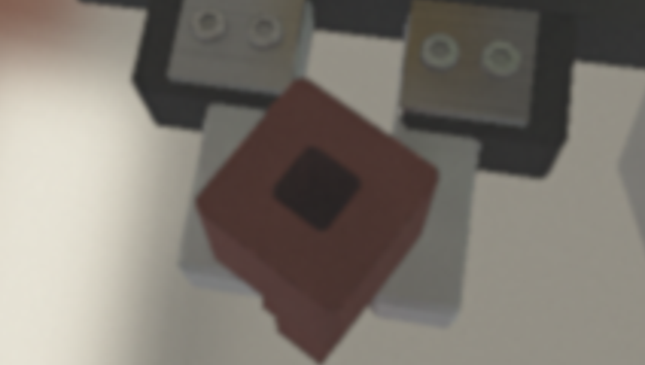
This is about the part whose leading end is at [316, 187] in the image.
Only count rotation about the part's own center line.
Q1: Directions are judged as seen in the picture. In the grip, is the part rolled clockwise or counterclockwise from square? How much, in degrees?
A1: clockwise, 28°
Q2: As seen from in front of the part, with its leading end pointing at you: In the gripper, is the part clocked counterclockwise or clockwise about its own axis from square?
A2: clockwise
